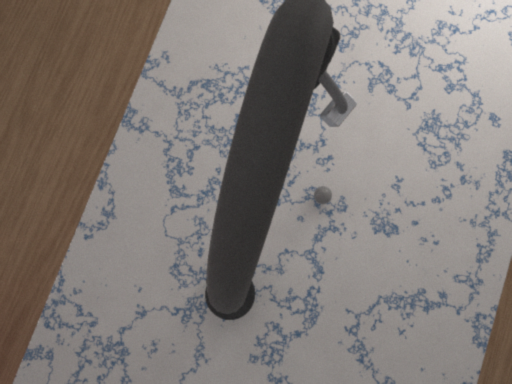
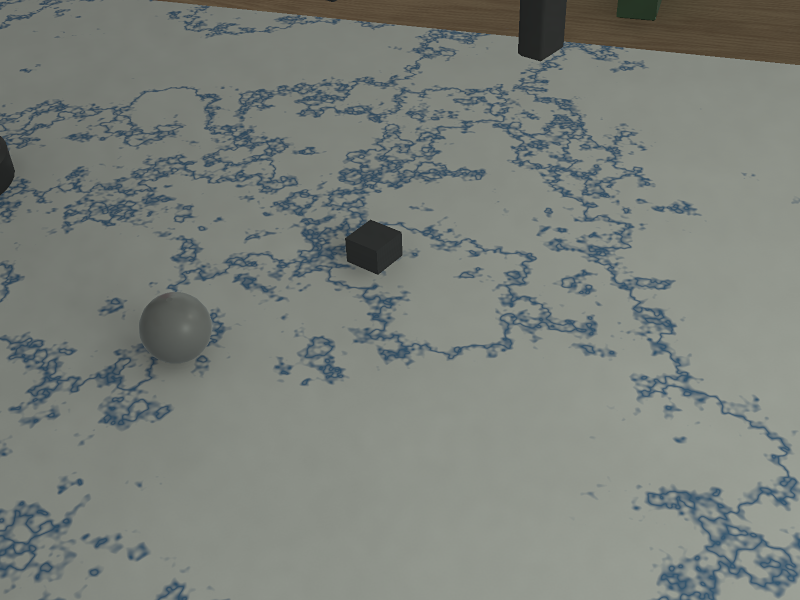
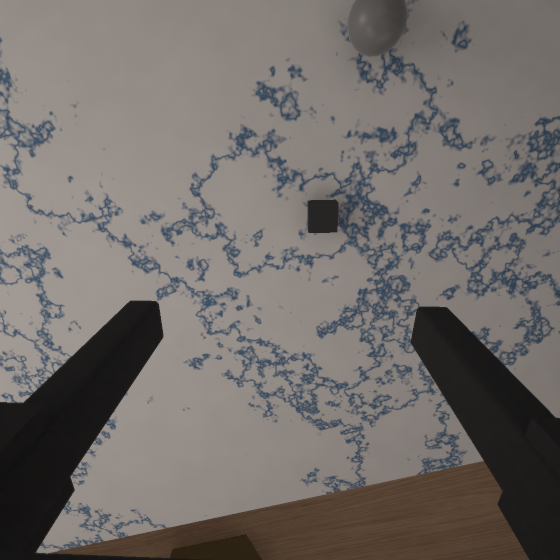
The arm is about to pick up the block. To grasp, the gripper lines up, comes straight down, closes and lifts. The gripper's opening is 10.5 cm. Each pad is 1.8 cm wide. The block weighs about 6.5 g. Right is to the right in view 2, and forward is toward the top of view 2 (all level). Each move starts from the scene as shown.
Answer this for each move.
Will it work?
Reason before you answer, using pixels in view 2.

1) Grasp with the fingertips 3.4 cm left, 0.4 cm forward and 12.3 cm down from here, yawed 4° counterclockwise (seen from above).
Open fingertips: (296, 211) and (452, 270)
Their height above the table: 1.0 cm
Way in: clear.
The fingers overlap it by 0.6 cm from their tips.
Width at the pads: 2.1 cm
Once gripped, the pads press on it head-on.
Weight: about 6.5 g
Center of mass: (374, 246), 0.3 cm horizontally from the middle of where it's gripped
The pads can hold that.
Answer: Yes.

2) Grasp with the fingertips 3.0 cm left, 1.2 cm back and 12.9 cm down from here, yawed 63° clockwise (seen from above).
Open fingertips: (353, 328) and (399, 212)
Their height above the table: 0.4 cm
Way in: clear.
The fingers overlap it by 1.1 cm from their tips.
Width at the pads: 2.5 cm
Once gripped, the pads press on it head-on.
Weight: about 6.5 g
Center of mass: (374, 246), 0.5 cm horizontally from the middle of where it's gripped
The pads can hold that.
Answer: Yes.

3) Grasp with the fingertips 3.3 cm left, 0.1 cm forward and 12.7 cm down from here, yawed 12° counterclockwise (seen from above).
Open fingertips: (291, 226) and (462, 272)
Their height above the table: 0.6 cm
Way in: clear.
The fingers overlap it by 1.0 cm from their tips.
Width at the pads: 2.3 cm
Once gripped, the pads press on it head-on.
Weight: about 6.5 g
Center of mass: (374, 246), 0.1 cm horizontally from the middle of where it's gripped
The pads can hold that.
Answer: Yes.

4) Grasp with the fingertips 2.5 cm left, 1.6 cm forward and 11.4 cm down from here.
Open fingertips: (316, 184) and (466, 245)
Their height above the table: 1.8 cm
Way in: clear.
Between the pads: nothing. They close 0.3 cm short of it.
Answer: No.

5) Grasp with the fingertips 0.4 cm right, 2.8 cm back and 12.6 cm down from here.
Open fingertips: (366, 242) and (529, 315)
Their height above the table: 0.7 cm
Way in: a finger hits the block at (369, 221).
Answer: No.
